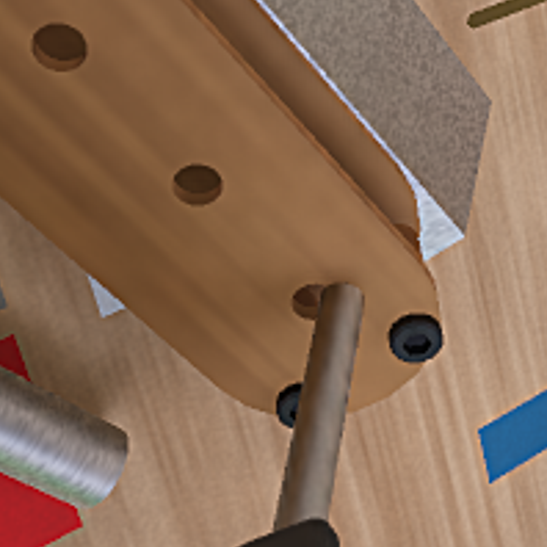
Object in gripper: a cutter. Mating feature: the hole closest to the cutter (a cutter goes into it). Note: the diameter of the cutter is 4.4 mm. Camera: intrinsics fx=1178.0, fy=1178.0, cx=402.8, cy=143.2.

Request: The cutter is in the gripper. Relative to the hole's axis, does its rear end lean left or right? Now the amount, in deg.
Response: left, 13.0°
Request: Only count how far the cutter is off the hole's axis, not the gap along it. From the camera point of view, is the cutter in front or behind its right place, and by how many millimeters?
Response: In front, 1.0 mm
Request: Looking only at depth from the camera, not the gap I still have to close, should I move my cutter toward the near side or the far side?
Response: Toward the far side.
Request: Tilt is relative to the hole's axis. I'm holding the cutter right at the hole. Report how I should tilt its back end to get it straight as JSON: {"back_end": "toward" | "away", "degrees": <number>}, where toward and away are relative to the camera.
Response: {"back_end": "toward", "degrees": 8.5}
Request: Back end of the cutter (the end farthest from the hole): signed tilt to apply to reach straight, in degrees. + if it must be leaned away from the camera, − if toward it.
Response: -8.5°
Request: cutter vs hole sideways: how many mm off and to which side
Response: 3.0 mm, right
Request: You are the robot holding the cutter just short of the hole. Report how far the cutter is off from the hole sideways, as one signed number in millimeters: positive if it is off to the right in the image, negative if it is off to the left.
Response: +3.0 mm
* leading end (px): (343, 294)
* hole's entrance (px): (314, 302)
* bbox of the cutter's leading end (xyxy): [326, 282, 361, 306]
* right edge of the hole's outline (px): (337, 299)
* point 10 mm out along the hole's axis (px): (320, 370)
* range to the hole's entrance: 12.0 cm
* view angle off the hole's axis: 39.6°
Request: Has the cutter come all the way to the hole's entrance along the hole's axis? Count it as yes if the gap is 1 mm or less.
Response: yes
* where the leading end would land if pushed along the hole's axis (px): (343, 290)
